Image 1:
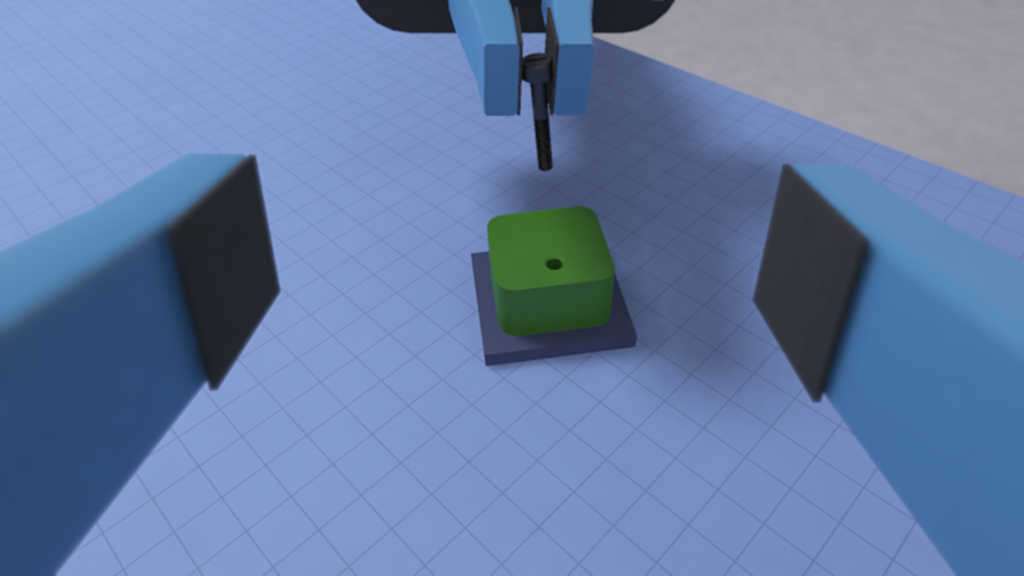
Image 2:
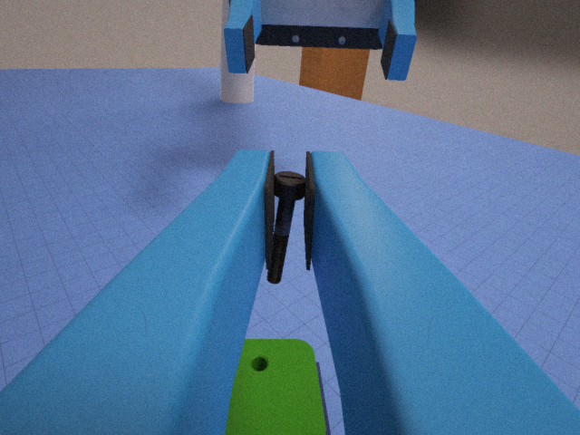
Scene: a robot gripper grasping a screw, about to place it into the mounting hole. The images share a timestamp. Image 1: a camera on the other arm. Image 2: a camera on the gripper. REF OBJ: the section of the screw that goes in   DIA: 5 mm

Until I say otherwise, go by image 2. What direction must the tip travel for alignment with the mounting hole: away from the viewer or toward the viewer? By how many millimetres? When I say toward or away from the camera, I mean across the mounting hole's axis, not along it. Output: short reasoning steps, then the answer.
Image 2: tip at [273, 279], mounting hole at [259, 362]
Image 1: tip at [545, 167], mounting hole at [554, 263]
Let g be the gap along the axis, d the offset away from image 2's camera, and s the offset to the right in image 2
s ≈ 3.2 mm
In image 2 it looks 25.5 mm out along the axis: 0.59 g + 0.81 d - 0.02 s = 25.5
In image 1 it looks 31.0 mm out along the axis: 0.73 g - 0.68 d - 0.09 s = 31.0
Solving: g = 43.0 mm, d = 0.2 mm
Final answer: Toward, 0.2 mm
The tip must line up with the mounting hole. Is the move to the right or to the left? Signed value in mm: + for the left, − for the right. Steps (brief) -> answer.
Tip at [273, 279], mounting hole at [259, 362]
Gap along the axis ≈ 42.9 mm
Pushed straight in, it lands at [267, 363]
Its miss has a component of 8.2 px to the right
Scale that way ≈ 2.53 px/mm
Offset = 8.2 / 2.53 = 3.2 mm
Final answer: 3.2
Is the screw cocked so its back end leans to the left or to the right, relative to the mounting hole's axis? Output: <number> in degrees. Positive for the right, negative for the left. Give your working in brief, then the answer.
Tip at [273, 279]
30 mm back along its center line: [287, 199]
If it were straight, that would be at [279, 198]
The difference has a component of 7.4 px to the right
At about 3.47 px/mm, that's 7.4 / 3.47 = 2.1 mm
Its back end leans asin(2.1 / 30) = 4° that way, so its tip points to the left
Final answer: 4
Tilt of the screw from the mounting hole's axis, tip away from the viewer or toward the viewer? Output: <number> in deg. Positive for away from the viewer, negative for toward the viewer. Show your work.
Tip at [273, 279]
30 mm back along its center line: [287, 199]
If it were straight, that would be at [279, 198]
The difference has a component of 0.1 px toward the viewer
At about 1.57 px/mm, that's 0.1 / 1.57 = 0.1 mm
Its back end leans asin(0.1 / 30) = 0° that way
Final answer: 0
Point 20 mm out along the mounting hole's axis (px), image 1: [554, 221]
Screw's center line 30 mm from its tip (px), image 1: [538, 82]
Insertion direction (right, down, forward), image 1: [0.04, 0.70, 0.71]
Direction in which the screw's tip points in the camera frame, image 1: [0.11, 0.70, 0.71]
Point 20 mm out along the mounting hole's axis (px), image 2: [261, 327]
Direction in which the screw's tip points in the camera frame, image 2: [-0.15, 0.86, 0.49]
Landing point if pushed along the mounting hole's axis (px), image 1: [545, 263]
